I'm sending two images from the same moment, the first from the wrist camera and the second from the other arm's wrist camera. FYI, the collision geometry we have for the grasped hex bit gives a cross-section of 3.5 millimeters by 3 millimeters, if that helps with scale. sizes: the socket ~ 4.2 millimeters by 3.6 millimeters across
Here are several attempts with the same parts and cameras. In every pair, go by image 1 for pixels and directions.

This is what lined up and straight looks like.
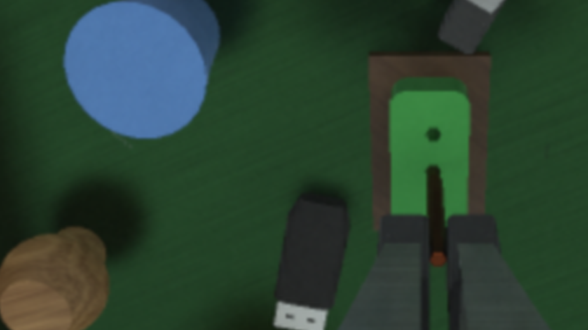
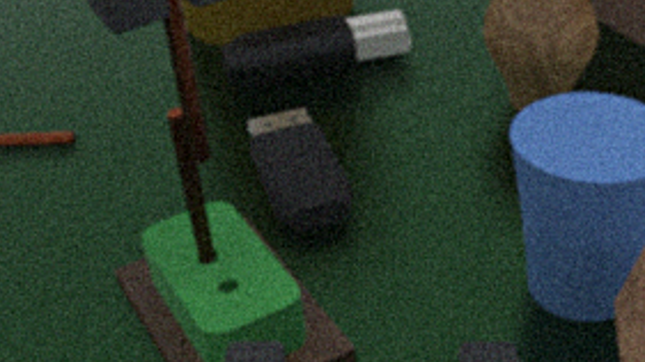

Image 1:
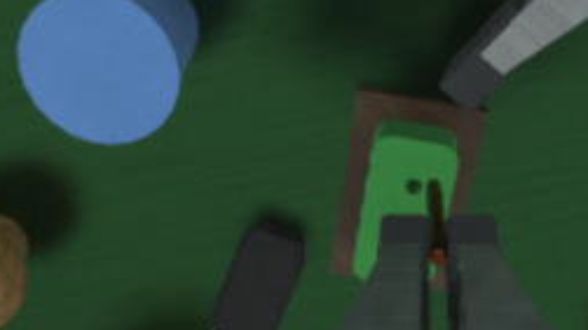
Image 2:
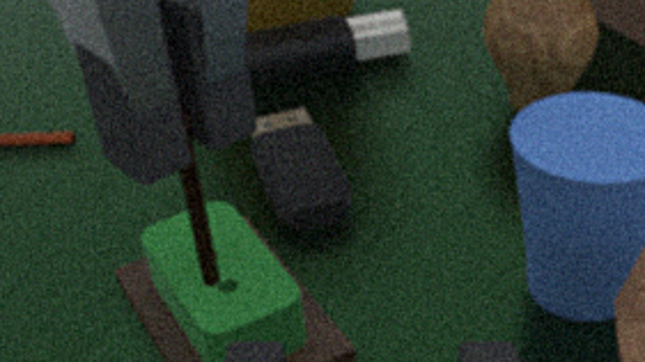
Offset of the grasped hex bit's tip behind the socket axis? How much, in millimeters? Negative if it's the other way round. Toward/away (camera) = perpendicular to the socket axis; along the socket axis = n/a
-2.9

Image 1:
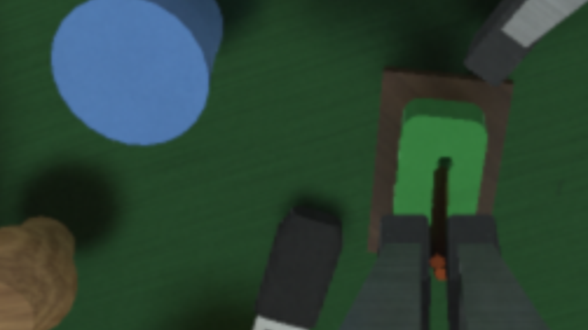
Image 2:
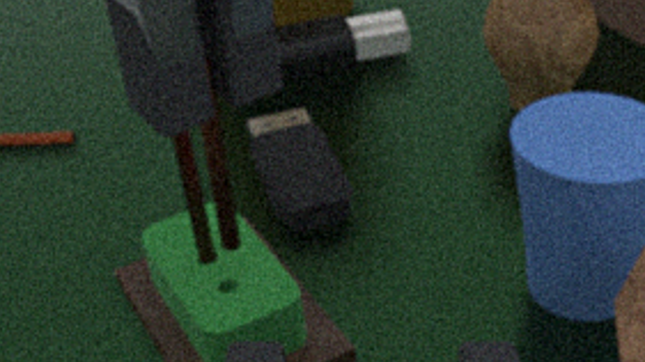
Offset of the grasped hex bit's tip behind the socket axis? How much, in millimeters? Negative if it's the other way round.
-2.8

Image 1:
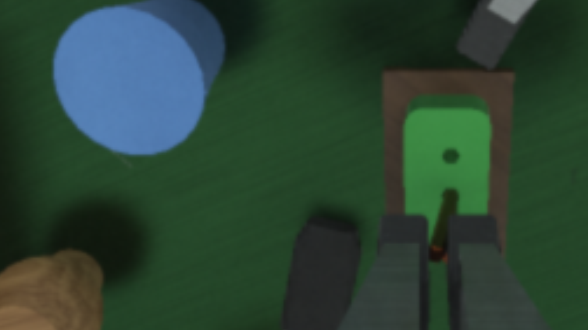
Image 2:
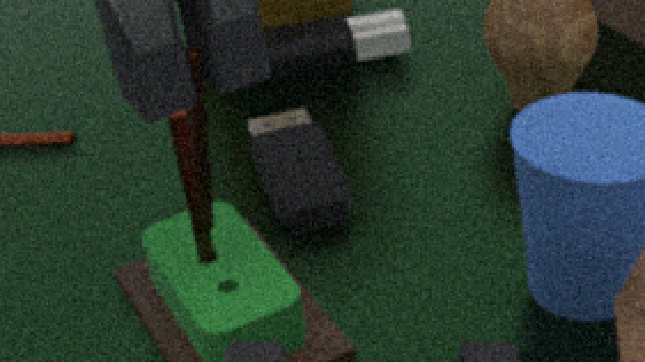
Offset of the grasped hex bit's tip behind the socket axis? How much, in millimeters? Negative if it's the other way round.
5.2

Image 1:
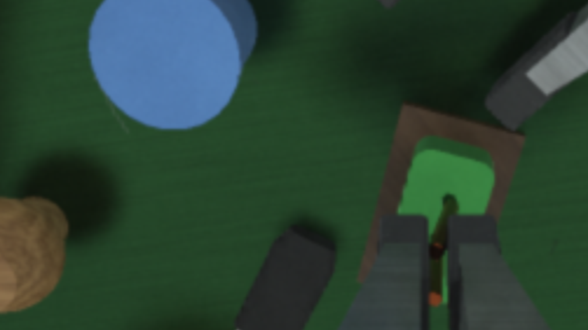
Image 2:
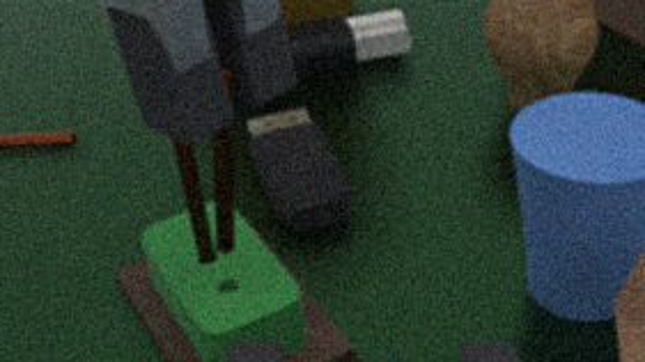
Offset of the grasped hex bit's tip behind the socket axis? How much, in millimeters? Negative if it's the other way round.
-3.1
